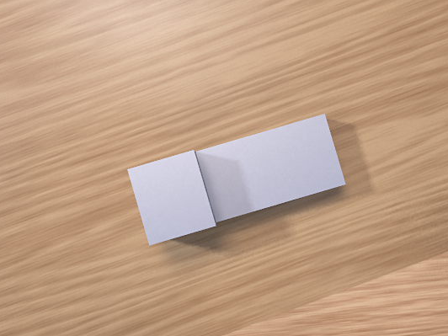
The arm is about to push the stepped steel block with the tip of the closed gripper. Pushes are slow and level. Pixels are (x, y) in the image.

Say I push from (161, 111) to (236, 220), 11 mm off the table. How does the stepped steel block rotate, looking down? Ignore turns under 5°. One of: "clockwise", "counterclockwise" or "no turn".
counterclockwise
